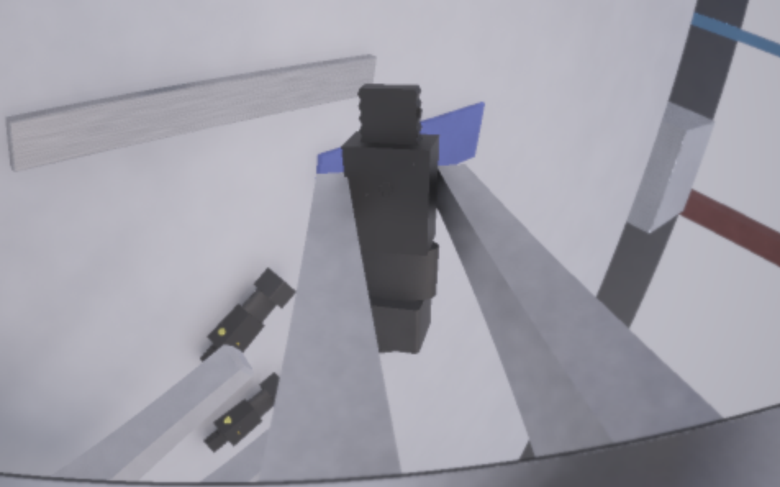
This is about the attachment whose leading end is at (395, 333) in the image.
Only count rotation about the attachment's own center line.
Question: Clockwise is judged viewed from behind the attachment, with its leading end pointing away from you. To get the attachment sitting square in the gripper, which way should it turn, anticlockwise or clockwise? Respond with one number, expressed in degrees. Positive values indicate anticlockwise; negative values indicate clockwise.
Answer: 21
